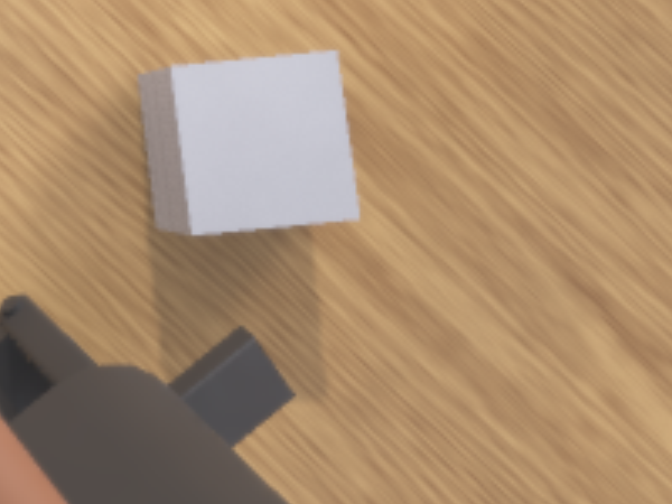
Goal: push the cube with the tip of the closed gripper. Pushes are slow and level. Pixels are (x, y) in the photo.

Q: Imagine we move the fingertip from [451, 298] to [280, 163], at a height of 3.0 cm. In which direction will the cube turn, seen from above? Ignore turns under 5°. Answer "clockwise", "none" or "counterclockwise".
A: none
